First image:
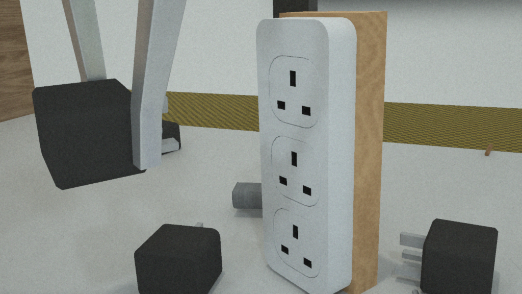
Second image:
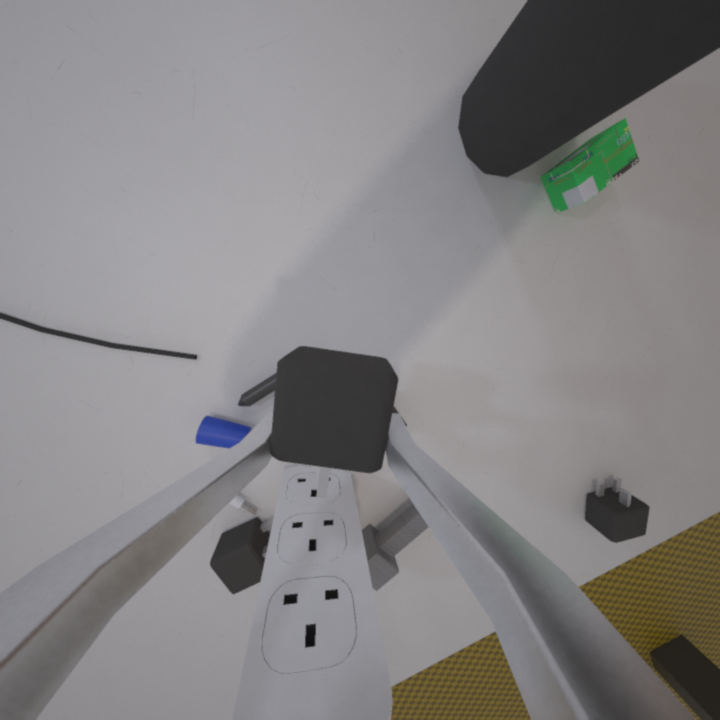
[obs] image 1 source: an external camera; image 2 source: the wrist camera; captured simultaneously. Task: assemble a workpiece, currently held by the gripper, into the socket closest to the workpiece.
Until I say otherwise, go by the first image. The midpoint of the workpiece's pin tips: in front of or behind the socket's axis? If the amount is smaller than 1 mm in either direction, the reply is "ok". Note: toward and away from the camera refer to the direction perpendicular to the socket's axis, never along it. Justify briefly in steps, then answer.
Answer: The first image: tip at (167, 117), socket at (293, 91)
The second image: tip at (324, 480), socket at (310, 617)
Let g be the gap along the axis, d the offset away from the first image's camera, and s the offset downward in the first image
s ≈ 1.4 mm
In the first image it looks 63.2 mm out along the axis: 0.77 g + 0.64 d = 63.2
In the second image it looks 5.8 mm across the axis (right is positive): 0.97 d - 0.22 s = 5.8
Solving: g = 76.8 mm, d = 6.3 mm
Final answer: behind
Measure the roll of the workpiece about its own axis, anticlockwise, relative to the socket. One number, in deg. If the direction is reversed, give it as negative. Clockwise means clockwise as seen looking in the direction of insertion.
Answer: -8
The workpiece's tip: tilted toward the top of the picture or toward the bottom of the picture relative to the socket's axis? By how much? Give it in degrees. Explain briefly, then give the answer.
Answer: Tip at (167, 117)
50 mm back along its center line: (61, 135)
If it were straight, that would be at (64, 137)
The difference has a component of 2.7 px toward the top of the picture
At about 2.28 px/mm, that's 2.7 / 2.28 = 1.2 mm
Its tail end leans asin(1.2 / 50) = 1° that way, so its tip points toward the bottom of the picture
Final answer: down, 1°
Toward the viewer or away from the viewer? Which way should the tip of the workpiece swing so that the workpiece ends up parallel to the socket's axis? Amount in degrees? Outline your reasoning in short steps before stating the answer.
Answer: If it were straight, the workpiece would be seen about 65° from end-on
It's seen about 71° from end-on
Its tail end leans 71 - 65 = 6° away from the viewer, so its tip points toward the viewer
Final answer: away, 6°
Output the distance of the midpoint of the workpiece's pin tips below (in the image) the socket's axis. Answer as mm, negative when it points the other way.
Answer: 1.4
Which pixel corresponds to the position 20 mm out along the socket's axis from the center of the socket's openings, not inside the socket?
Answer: (265, 96)
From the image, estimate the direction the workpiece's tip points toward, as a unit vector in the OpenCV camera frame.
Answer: [0.86, -0.18, 0.48]
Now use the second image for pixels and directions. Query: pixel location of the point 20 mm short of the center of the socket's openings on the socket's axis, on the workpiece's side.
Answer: (311, 586)
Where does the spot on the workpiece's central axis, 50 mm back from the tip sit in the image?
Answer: (339, 375)
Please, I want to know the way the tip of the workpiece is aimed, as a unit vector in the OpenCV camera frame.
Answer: [-0.14, 0.97, 0.21]
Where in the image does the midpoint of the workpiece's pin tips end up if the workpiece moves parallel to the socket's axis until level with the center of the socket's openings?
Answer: (322, 609)
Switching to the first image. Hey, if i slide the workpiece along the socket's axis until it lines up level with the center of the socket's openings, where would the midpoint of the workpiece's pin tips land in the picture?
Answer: (286, 95)
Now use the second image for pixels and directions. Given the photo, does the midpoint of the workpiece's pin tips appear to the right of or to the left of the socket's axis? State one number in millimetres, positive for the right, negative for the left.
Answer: 5.7
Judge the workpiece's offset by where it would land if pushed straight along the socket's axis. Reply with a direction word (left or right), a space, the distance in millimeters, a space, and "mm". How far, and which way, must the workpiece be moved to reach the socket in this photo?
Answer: left 5.7 mm
